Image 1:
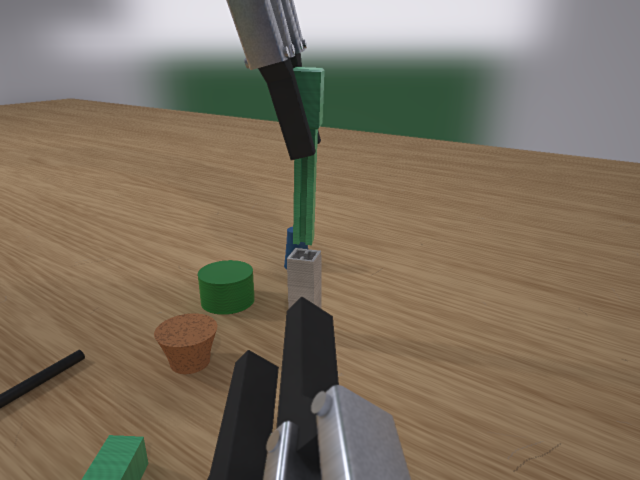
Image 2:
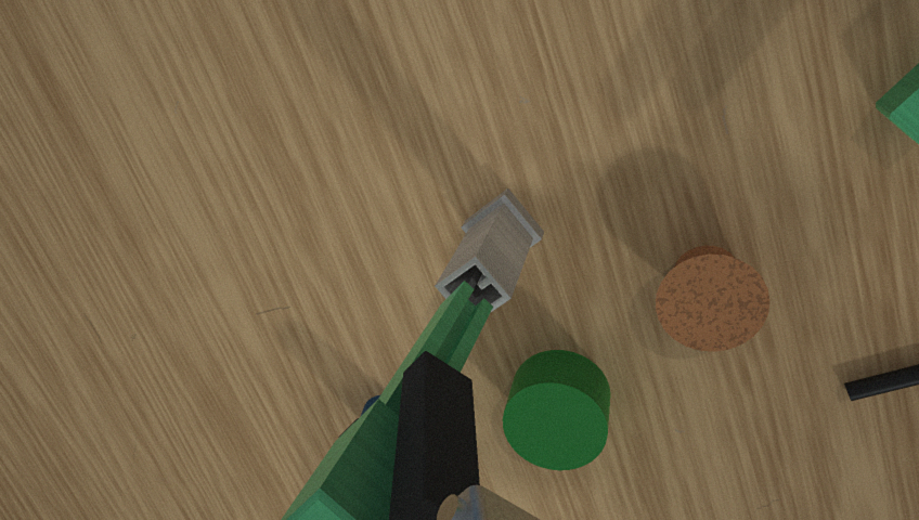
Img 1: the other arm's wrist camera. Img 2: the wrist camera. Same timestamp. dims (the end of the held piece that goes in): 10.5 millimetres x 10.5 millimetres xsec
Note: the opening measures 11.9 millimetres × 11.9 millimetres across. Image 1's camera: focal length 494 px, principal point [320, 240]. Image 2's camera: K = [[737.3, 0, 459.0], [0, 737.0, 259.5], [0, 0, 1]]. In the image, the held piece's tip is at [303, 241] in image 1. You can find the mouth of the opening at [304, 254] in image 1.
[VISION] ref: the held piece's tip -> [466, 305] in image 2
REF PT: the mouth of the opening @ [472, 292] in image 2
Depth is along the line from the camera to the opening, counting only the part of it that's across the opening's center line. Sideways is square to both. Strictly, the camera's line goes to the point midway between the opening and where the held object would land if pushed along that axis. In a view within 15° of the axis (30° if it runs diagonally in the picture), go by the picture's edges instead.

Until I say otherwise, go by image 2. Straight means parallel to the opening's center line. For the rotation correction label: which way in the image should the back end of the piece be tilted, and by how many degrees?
Right, 2°
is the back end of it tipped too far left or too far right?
left
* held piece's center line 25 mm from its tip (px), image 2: [441, 348]
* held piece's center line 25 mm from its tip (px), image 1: [304, 198]
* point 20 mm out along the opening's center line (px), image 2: [456, 325]
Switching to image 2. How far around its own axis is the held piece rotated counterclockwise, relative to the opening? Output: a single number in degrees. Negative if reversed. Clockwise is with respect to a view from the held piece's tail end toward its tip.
9
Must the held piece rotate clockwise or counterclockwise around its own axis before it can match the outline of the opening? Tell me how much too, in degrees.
9 degrees clockwise
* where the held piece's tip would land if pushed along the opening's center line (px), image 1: [304, 254]
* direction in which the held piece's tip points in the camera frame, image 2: [0.25, -0.36, 0.90]
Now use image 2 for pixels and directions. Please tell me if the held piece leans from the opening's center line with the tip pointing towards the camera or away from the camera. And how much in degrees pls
1 degree away
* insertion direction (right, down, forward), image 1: [0.01, 0.93, 0.38]
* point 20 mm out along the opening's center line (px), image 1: [303, 221]
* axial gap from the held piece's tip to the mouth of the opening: 8.4 mm
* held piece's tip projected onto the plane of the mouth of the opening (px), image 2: [473, 292]
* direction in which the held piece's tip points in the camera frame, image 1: [-0.04, 0.92, 0.39]
